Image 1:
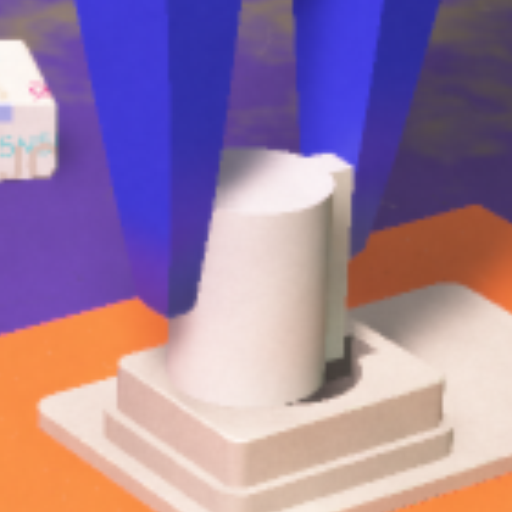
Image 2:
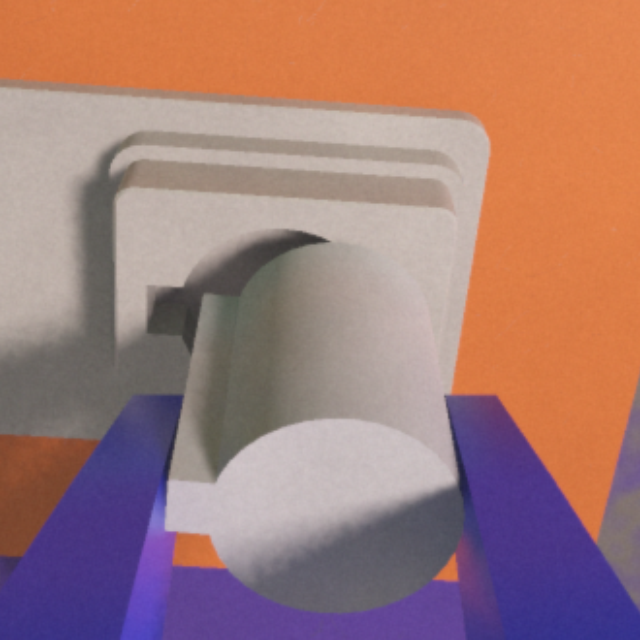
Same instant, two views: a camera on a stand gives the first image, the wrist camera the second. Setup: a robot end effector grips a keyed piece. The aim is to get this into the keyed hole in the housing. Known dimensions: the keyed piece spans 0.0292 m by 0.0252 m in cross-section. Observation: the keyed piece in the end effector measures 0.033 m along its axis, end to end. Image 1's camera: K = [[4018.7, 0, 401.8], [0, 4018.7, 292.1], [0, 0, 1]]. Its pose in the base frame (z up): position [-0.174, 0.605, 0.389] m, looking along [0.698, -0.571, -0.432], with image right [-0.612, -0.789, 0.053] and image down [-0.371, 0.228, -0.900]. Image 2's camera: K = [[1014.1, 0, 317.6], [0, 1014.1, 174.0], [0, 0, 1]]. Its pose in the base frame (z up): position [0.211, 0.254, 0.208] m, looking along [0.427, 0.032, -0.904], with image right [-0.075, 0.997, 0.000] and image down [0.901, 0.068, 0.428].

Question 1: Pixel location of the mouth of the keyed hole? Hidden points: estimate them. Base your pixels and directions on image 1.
[281, 367]
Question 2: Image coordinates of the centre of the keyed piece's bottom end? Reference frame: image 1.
[245, 371]
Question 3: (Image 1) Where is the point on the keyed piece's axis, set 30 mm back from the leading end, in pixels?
[252, 200]
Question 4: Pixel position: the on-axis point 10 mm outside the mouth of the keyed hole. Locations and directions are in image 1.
[284, 311]
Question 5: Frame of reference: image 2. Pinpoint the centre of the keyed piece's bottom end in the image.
[331, 328]
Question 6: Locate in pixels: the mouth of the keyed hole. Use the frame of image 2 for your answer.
[279, 318]
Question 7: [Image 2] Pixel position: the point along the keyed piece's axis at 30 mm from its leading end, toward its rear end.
[335, 496]
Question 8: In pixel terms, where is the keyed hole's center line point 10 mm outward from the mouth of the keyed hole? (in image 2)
[276, 364]
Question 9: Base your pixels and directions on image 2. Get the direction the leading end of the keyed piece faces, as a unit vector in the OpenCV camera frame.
[0.00, -0.43, 0.90]
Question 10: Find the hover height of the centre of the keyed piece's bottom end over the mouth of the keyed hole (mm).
0.9 mm
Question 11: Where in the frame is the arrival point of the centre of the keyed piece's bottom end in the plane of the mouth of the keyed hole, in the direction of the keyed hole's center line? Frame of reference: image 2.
[331, 324]
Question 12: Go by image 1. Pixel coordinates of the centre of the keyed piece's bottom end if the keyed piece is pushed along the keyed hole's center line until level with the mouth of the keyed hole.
[245, 376]
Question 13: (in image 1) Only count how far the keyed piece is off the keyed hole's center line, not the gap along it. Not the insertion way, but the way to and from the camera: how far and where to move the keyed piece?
3.7 mm farther from the camera
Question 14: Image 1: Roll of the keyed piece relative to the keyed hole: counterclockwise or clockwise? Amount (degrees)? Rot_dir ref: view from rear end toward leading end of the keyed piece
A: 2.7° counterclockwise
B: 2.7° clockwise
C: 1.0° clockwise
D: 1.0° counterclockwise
B
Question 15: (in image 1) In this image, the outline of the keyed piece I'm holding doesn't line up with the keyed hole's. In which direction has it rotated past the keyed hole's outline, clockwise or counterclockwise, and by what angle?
Clockwise, 2.7°.
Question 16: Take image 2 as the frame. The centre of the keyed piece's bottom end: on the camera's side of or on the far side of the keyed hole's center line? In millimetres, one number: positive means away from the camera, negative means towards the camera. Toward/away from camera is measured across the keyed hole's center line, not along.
0.9
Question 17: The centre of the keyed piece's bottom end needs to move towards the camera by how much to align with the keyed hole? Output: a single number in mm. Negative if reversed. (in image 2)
0.9
